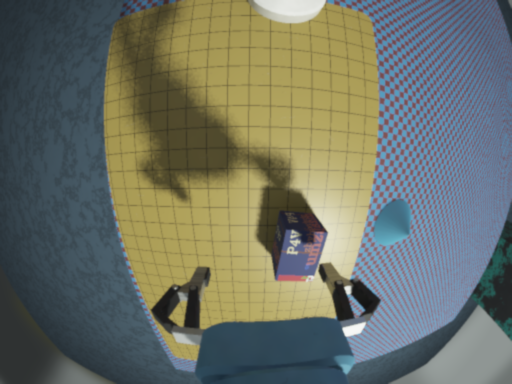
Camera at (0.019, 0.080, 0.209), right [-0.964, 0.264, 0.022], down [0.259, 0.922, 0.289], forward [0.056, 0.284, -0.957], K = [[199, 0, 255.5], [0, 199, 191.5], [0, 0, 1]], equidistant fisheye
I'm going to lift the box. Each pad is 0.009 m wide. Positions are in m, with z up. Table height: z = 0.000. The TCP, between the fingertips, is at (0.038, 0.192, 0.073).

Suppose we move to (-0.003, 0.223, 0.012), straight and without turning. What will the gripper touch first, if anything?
Nothing

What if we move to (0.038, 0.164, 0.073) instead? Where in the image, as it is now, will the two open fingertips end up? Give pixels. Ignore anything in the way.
(198, 244) and (314, 242)

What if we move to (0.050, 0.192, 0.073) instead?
(197, 272) and (305, 271)
